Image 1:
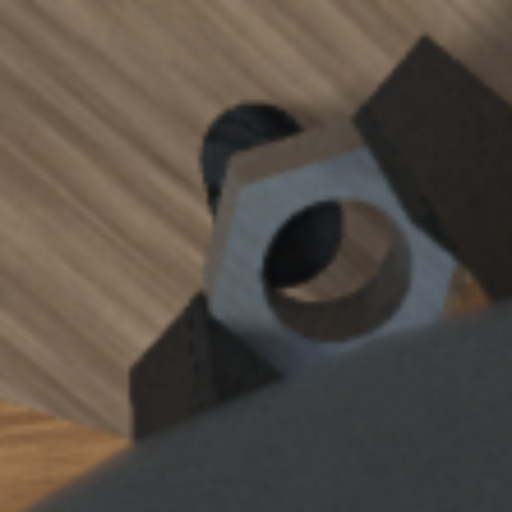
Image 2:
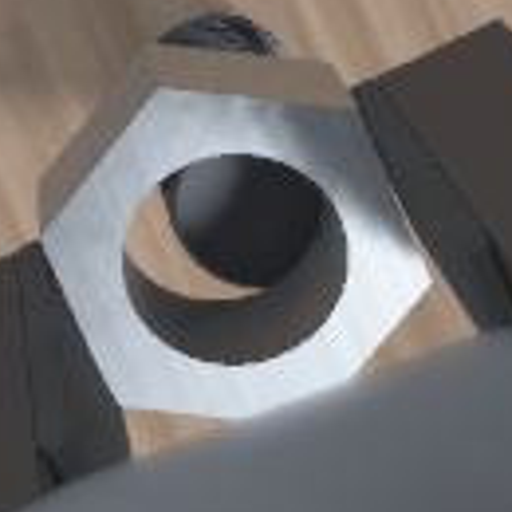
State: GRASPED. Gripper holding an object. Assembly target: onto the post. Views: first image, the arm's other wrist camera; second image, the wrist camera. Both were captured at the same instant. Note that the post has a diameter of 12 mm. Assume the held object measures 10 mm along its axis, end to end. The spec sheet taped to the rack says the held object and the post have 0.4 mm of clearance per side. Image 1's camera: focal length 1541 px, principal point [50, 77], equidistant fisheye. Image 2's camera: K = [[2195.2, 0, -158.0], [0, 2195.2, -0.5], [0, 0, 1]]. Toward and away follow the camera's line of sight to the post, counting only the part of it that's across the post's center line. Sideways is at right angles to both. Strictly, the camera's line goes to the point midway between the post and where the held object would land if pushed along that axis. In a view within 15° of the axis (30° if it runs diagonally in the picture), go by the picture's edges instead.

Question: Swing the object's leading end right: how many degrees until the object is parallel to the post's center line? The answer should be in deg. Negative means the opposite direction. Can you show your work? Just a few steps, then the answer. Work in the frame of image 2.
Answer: Leading end at [217, 202]
10 mm back along its center line: [234, 259]
If it were straight, that would be at [237, 258]
The difference has a component of 3.6 px left
At about 17.76 px/mm, that's 3.6 / 17.76 = 0.2 mm
Its back end leans asin(0.2 / 10) = 1° that way, so its leading end points right
Answer: -1

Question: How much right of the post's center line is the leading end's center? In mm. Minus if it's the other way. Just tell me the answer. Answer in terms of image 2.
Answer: -2.6

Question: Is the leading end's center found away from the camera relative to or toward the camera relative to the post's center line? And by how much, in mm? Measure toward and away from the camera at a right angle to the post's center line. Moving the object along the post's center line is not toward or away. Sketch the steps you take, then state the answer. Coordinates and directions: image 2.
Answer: Image 2: leading end at [217, 202], post at [264, 204]
Image 1: leading end at [320, 234], post at [280, 231]
Let g be the gap along the axis, d the offset away from image 2's camera, and s the offset to the right in image 2
s ≈ -2.6 mm
In image 2 it looks -1.2 mm out along the axis: 0.34 g + 0.94 d + 0.03 s = -1.2
In image 1 it looks 1.4 mm out along the axis: 0.33 g - 0.84 d + 0.42 s = 1.4
Solving: g = 2.3 mm, d = -2.0 mm
Answer: Toward, 2.0 mm
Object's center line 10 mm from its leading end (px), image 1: [337, 271]
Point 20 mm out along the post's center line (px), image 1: [307, 312]
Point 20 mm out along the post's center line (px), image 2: [316, 324]
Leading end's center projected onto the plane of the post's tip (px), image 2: [212, 190]
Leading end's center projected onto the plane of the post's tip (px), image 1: [317, 226]
